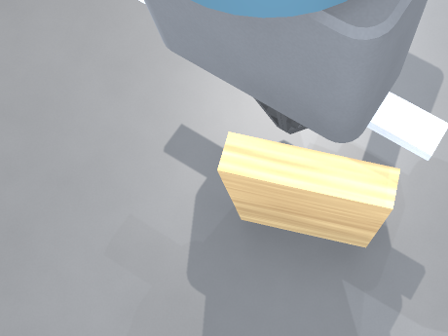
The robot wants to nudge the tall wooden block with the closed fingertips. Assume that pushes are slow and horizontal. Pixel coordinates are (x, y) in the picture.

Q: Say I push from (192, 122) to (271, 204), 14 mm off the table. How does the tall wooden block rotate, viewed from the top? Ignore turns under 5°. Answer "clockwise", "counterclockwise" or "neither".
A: counterclockwise
